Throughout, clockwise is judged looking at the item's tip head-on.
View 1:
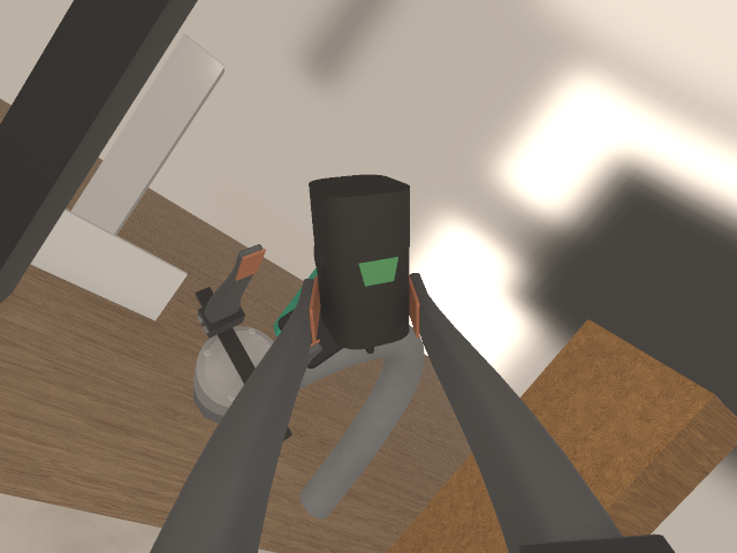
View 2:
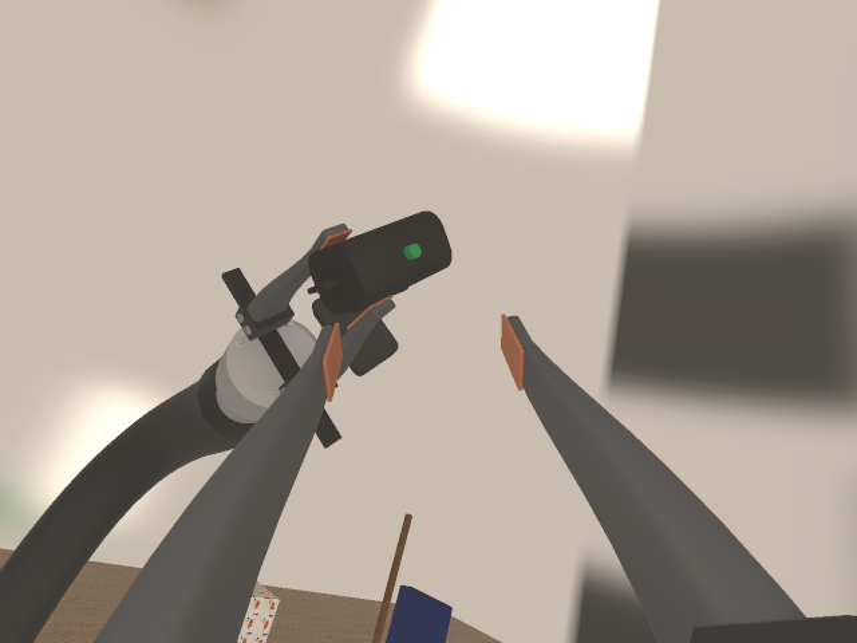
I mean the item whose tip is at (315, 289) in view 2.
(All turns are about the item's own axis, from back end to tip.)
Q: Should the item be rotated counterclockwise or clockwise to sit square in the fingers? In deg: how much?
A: counterclockwise, 18°
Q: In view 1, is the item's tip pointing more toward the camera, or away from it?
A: away
